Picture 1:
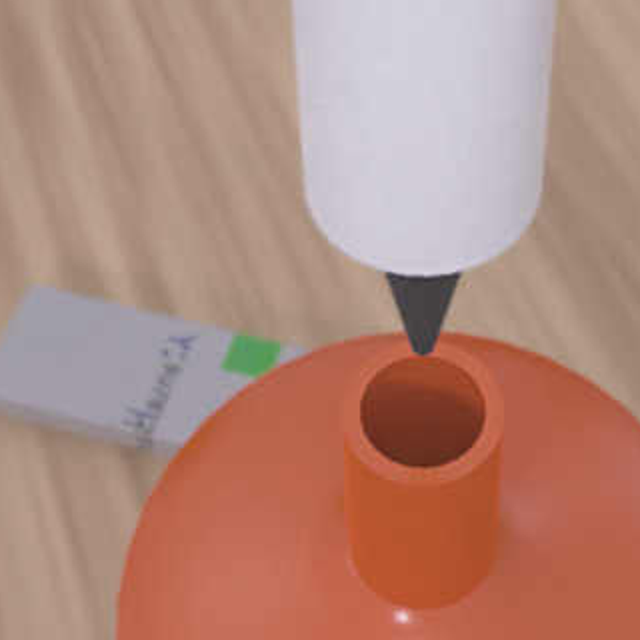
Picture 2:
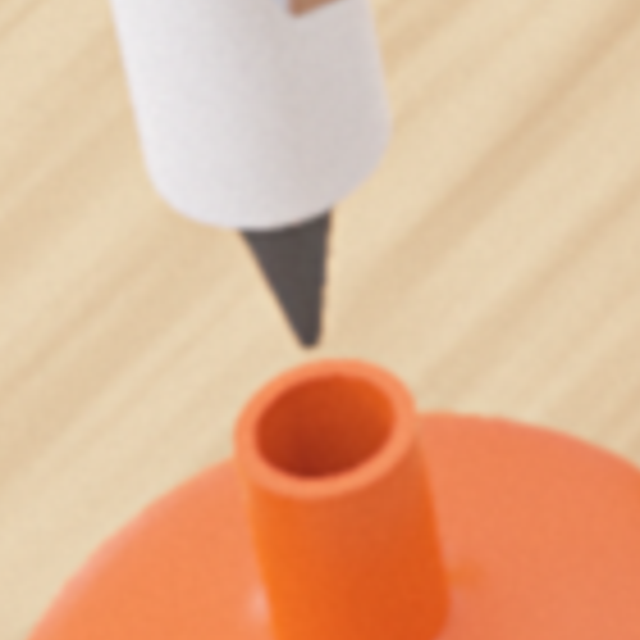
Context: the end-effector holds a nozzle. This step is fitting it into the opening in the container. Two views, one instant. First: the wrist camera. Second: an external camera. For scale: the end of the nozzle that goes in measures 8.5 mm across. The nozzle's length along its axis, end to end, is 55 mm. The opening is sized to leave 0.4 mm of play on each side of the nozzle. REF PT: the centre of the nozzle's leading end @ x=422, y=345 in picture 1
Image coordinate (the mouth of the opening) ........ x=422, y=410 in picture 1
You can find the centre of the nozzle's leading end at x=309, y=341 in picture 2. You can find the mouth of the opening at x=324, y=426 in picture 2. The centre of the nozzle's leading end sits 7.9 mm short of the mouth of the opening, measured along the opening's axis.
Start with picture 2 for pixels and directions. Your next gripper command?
It's lined up and straight, so guide it straight in.
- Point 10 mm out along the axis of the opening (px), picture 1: x=423, y=329
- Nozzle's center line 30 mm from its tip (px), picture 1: x=423, y=45
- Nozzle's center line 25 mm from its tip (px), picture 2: x=254, y=61
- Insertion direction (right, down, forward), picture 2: [0.04, 0.82, 0.58]
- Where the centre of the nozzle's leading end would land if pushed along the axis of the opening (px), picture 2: x=326, y=425
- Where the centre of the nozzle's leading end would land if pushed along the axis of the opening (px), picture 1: x=422, y=408
